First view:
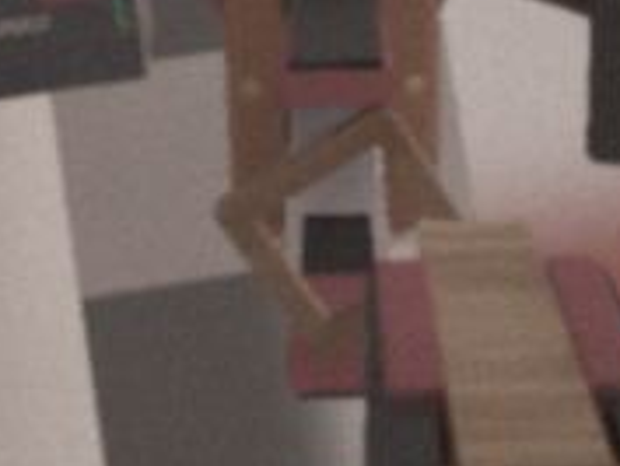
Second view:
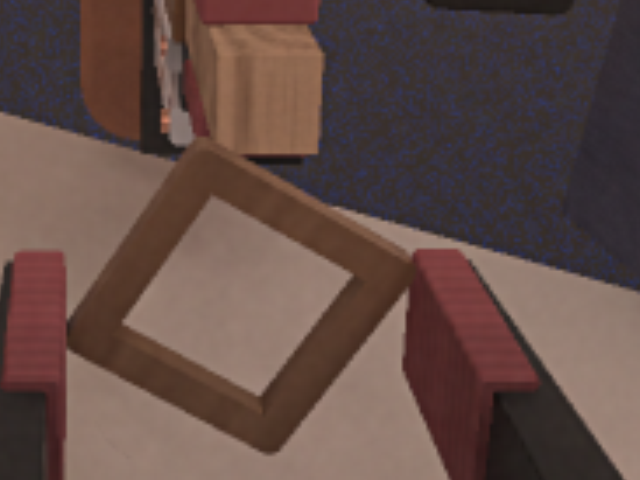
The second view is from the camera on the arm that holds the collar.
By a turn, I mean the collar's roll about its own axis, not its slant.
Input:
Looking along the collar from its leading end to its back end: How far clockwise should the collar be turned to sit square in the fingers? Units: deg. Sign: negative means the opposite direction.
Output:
31.6

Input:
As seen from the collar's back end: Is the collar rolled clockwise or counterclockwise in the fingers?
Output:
clockwise
